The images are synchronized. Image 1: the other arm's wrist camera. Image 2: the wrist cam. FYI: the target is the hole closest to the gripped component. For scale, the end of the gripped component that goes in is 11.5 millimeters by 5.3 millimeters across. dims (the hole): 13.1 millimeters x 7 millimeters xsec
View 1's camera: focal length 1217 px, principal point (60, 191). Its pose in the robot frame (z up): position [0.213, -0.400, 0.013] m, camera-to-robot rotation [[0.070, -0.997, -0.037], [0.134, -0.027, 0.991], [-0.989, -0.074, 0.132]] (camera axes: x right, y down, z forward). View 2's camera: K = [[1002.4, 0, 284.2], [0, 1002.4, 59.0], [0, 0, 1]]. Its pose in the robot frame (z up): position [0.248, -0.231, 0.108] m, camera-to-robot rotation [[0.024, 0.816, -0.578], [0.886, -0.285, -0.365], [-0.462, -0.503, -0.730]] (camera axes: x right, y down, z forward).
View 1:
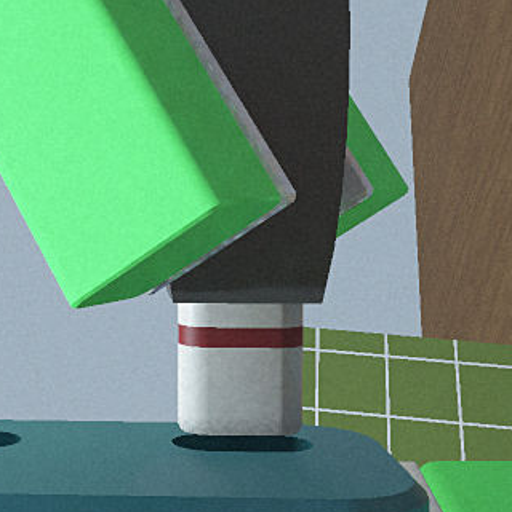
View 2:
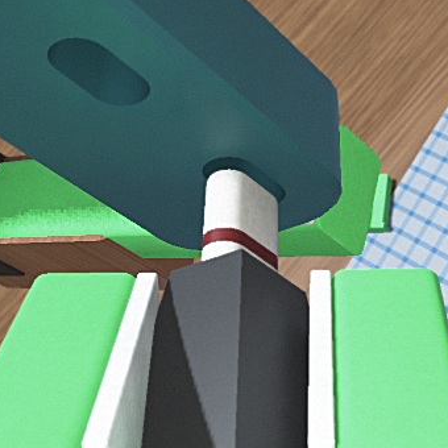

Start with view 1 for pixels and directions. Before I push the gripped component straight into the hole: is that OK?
Yes. It's lined up and straight, so push it straight in.
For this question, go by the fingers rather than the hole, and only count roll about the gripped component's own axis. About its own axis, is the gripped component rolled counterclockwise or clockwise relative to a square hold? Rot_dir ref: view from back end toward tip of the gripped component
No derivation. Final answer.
counterclockwise
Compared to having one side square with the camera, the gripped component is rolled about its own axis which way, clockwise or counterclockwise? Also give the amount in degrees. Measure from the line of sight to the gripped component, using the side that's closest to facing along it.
7° counterclockwise
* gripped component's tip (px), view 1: (239, 429)
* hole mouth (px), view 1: (242, 442)
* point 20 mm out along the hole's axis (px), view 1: (244, 229)
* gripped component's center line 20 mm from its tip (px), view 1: (241, 215)
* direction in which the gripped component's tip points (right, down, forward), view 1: [0.00, 1.00, 0.03]
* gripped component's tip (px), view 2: (243, 191)
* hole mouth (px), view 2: (244, 183)
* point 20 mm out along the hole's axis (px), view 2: (239, 333)
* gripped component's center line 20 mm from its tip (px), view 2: (237, 343)
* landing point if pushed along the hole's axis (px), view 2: (243, 182)
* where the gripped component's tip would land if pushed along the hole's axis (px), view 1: (239, 442)
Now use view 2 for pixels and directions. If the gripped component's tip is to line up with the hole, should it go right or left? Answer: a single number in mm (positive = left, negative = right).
0
